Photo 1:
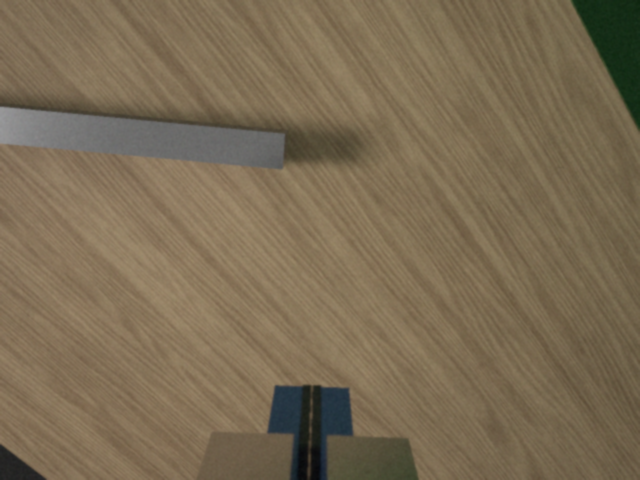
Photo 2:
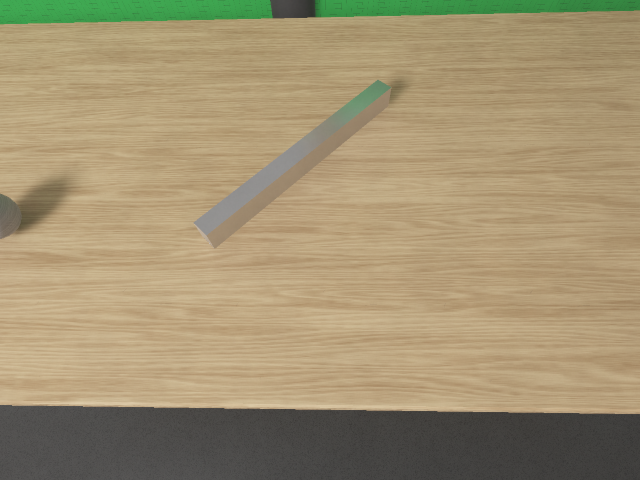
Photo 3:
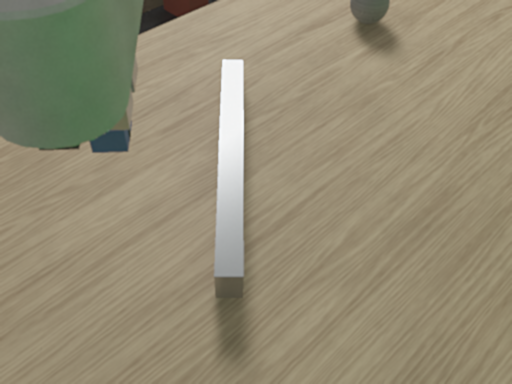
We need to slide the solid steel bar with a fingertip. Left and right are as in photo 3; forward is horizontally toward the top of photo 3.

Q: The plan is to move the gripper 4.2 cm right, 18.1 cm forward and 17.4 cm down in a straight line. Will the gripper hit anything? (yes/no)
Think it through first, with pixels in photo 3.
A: Path of the gripper's tip: [113, 139] to [227, 153]
Height above the table: 17.0 cm to -0.4 cm
After 21.1 cm, a finger hits the solid steel bar at [226, 152].
Answer: yes
